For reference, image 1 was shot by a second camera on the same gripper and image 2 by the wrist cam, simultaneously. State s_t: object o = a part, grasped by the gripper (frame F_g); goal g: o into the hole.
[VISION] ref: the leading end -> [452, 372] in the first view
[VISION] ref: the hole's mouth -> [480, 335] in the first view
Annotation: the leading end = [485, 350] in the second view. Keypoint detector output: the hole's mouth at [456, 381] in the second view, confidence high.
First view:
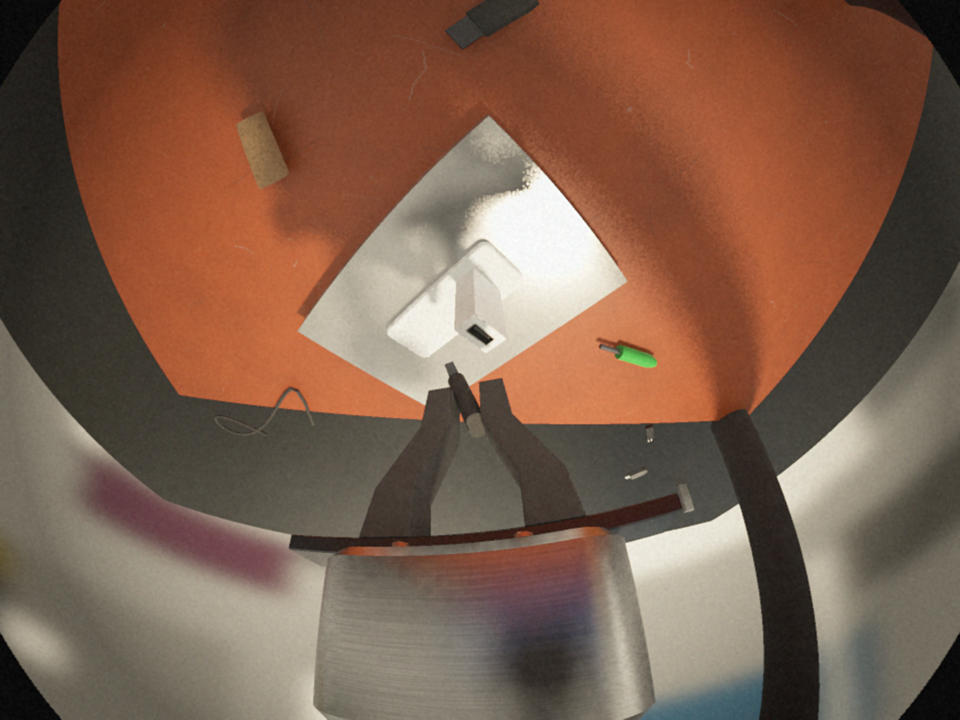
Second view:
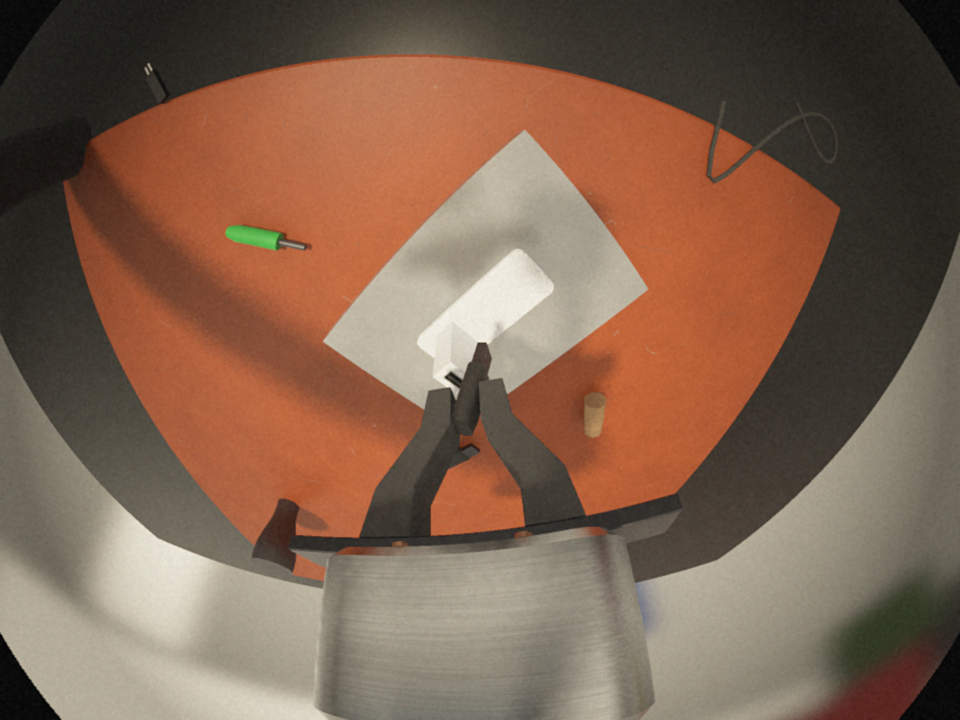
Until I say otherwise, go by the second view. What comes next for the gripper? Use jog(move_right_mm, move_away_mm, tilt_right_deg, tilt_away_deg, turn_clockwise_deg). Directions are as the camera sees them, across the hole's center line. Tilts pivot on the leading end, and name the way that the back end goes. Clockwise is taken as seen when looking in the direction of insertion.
jog(-14.0, 20.7, 16, -15, -32)
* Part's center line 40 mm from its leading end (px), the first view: [476, 425]
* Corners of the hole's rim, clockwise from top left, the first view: [466, 330], [475, 324], [494, 339], [486, 345]
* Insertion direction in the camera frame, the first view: [-0.03, -0.72, 0.69]
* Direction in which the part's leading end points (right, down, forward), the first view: [-0.30, -0.49, 0.82]
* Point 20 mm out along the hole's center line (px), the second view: [456, 410]
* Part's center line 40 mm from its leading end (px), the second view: [462, 427]
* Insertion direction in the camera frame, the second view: [-0.05, -0.61, 0.79]
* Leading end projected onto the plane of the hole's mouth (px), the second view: [484, 346]
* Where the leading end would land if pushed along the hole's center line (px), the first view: [452, 367]
